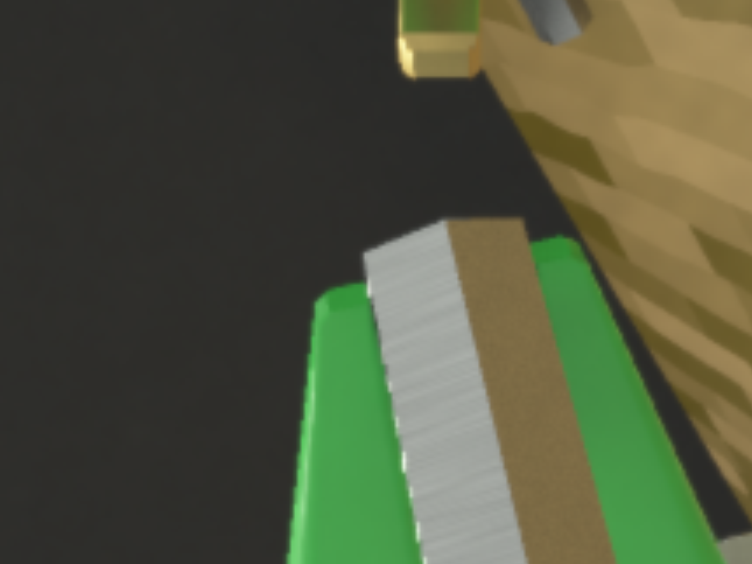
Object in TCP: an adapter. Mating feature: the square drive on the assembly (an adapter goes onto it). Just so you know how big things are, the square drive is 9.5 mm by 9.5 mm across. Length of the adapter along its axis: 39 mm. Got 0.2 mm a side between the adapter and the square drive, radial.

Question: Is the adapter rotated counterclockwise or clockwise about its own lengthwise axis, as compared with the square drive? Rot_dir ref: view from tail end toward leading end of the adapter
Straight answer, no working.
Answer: Counterclockwise

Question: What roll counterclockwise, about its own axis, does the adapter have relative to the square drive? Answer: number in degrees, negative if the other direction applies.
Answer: 28

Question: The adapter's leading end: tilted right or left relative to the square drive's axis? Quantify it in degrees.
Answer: Left, 13°

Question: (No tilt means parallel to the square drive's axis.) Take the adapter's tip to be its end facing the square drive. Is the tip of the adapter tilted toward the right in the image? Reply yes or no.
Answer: no

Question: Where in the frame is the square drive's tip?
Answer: [440, 64]

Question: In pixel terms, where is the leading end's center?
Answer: [442, 249]

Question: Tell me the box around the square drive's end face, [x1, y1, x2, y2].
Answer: [405, 48, 474, 80]

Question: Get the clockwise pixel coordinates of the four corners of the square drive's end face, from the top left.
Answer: [405, 48], [474, 48], [473, 80], [408, 80]

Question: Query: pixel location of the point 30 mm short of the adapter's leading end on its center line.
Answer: [511, 542]

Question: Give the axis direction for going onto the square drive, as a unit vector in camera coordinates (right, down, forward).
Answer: [0.00, -0.88, 0.47]

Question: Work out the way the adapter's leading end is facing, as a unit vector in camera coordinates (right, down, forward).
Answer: [-0.23, -0.86, 0.45]

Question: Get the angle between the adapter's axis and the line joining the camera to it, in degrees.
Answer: 72°

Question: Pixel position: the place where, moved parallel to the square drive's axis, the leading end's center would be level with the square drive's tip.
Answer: [444, 71]

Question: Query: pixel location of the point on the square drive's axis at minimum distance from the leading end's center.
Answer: [438, 244]
